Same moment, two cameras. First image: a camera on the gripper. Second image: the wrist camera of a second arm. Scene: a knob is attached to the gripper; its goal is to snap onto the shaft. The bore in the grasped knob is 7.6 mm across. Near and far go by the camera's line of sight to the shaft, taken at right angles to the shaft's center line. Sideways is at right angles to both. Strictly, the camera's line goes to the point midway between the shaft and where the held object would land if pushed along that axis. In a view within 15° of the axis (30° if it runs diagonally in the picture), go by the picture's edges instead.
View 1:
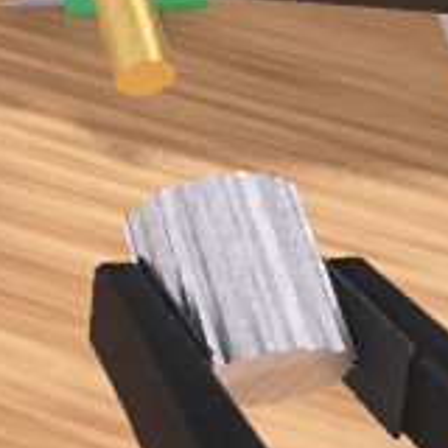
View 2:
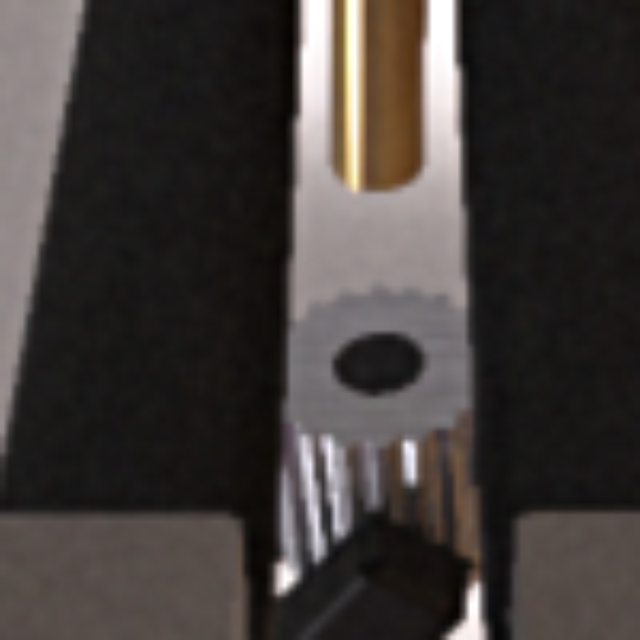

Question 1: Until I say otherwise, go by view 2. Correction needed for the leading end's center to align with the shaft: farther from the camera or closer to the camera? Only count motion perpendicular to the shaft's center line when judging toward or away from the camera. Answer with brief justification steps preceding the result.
View 2: leading end at (379, 363), shaft at (377, 162)
View 1: leading end at (208, 211), shaft at (146, 77)
Let g be the gap along the axis, d the offset away from view 2's camera, and s the offset to the right in view 2
s ≈ 0.2 mm
In view 2 it looks 16.3 mm out along the axis: 0.78 g - 0.63 d = 16.3
In view 1 it looks 2.5 mm across the axis (right is positive): -0.9 d - 0.44 s = 2.5
Solving: g = 18.6 mm, d = -2.9 mm
Answer: Farther
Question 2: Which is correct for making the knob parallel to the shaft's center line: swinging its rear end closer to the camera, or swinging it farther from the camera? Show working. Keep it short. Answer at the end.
Leading end at (379, 363)
10 mm back along its center line: (388, 453)
If it were straight, that would be at (379, 449)
The difference has a component of 4.7 px closer to the camera
At about 8.96 px/mm, that's 4.7 / 8.96 = 0.5 mm
Its rear end leans asin(0.5 / 10) = 3° that way, so its leading end points farther from the camera
Answer: Farther
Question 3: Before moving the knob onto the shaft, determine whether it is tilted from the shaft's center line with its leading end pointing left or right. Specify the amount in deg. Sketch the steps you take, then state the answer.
Leading end at (379, 363)
10 mm back along its center line: (388, 453)
If it were straight, that would be at (379, 449)
The difference has a component of 9.1 px right
At about 11.93 px/mm, that's 9.1 / 11.93 = 0.8 mm
Its rear end leans asin(0.8 / 10) = 5° that way, so its leading end points left
Answer: 5° left
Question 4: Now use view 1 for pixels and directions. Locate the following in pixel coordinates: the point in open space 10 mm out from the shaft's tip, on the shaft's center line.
(165, 146)
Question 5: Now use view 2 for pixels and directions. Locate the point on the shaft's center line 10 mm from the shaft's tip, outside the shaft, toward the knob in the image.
(377, 259)
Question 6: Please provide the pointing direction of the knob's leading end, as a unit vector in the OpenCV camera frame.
[-0.06, -0.85, -0.52]
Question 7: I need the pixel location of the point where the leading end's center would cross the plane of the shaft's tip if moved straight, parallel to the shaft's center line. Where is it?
(379, 186)
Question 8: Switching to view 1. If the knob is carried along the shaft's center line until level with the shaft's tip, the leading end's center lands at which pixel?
(168, 79)
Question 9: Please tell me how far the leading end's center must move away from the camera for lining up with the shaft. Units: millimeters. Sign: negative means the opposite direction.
-1.5
